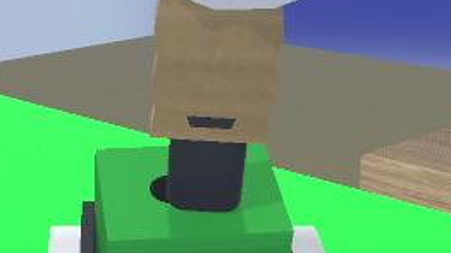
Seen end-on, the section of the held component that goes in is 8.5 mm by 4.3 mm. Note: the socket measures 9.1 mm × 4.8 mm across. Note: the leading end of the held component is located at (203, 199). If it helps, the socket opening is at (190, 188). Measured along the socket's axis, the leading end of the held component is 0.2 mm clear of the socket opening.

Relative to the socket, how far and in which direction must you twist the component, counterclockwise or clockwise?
Twist it 10.0° counterclockwise.
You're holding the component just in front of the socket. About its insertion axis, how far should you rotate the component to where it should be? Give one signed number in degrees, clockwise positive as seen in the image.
-10.0°
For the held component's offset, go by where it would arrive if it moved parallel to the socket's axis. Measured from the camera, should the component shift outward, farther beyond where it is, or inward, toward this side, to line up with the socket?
Outward
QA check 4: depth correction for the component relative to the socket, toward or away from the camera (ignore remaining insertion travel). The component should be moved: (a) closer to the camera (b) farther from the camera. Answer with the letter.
b
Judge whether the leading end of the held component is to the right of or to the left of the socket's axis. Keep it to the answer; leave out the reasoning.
Right
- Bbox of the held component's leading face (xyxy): [168, 187, 238, 212]
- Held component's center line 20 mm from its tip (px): (216, 52)
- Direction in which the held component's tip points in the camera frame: [-0.01, 0.79, 0.61]
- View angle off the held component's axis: 49.8°
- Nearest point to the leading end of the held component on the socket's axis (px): (190, 187)
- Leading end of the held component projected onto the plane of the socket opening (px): (203, 200)
